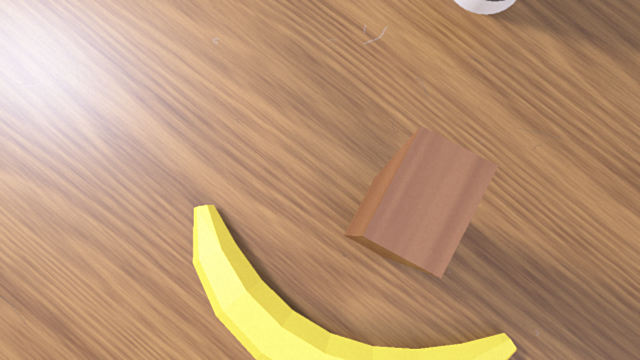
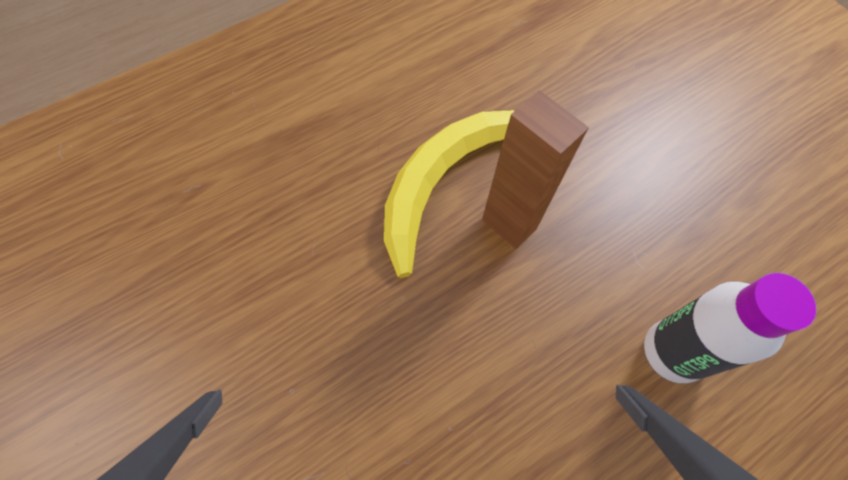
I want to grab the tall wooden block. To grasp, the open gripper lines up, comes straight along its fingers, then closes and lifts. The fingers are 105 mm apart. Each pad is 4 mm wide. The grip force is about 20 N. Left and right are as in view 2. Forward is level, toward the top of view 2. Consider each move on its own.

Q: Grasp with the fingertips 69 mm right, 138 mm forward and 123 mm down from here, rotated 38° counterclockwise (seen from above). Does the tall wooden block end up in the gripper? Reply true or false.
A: true

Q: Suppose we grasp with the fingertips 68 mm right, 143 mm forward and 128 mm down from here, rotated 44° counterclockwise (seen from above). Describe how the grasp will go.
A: It's held firmly, and lifts cleanly.

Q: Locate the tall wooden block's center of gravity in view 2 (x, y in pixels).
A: (525, 181)

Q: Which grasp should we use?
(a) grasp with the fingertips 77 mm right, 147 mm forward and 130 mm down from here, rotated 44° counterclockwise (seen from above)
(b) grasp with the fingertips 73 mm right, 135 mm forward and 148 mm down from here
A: (a)

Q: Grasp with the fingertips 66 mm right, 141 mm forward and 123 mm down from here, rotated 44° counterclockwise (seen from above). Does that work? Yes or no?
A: Yes

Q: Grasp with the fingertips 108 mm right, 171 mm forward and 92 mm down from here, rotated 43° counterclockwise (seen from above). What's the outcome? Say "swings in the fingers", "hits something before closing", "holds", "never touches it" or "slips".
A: hits something before closing
